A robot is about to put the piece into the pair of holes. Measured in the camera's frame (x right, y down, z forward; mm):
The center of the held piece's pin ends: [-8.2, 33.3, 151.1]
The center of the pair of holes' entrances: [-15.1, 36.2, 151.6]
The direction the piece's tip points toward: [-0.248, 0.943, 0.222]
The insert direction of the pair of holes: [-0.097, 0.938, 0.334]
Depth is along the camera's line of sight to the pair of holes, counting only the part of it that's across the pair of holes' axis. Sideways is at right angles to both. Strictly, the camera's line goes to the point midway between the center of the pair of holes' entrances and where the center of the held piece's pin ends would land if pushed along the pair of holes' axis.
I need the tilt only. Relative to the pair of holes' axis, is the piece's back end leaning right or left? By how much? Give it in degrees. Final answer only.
9° right

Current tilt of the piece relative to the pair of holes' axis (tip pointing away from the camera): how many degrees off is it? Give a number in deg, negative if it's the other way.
-6

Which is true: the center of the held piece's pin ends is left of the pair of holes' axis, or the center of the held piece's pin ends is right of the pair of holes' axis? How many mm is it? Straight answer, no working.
7 mm right
